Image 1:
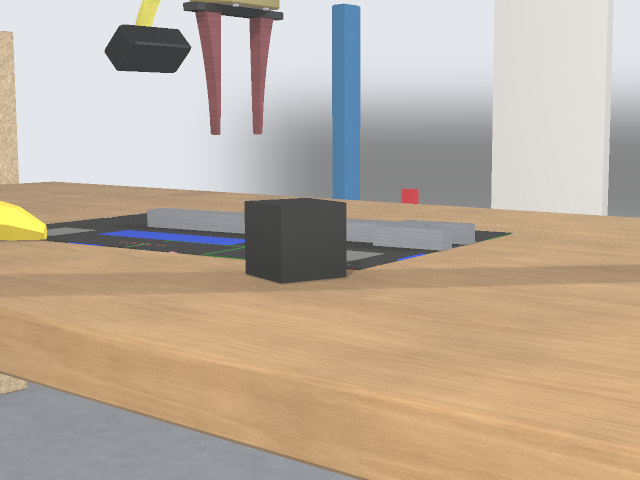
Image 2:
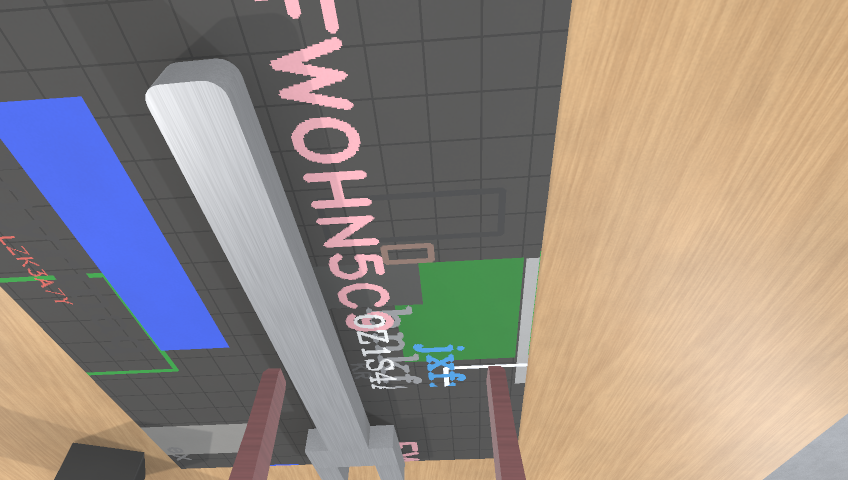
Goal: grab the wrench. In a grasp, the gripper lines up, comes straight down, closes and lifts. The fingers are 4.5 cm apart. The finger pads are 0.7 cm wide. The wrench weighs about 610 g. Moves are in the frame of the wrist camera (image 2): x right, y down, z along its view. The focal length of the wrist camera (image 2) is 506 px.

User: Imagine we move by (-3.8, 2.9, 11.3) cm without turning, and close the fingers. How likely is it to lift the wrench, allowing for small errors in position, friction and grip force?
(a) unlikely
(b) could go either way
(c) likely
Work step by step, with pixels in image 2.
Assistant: Open fingertips: (267, 371) and (368, 370)
Their height above the table: 0.7 cm
Way in: clear.
The fingers overlap it by 0.6 cm from their tips.
Width at the pads: 2.1 cm
Once gripped, the pads press on it about 5° from head-on.
Weight: about 610 g
Center of mass: (319, 370), 0.1 cm horizontally from the middle of where it's gripped
The pads can hold that.
Answer: c

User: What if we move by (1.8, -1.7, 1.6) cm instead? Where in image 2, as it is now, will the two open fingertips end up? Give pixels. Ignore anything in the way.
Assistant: (370, 292) and (549, 290)

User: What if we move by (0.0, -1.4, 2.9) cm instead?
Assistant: (312, 296) and (474, 294)

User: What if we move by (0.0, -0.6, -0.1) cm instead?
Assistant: (281, 347) and (488, 345)

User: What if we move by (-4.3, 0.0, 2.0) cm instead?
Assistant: (138, 355) and (310, 353)

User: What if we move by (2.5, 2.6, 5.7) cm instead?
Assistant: (406, 408) and (541, 407)

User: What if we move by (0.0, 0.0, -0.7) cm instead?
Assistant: (273, 384) and (490, 381)

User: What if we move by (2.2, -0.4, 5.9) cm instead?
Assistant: (397, 317) and (531, 315)
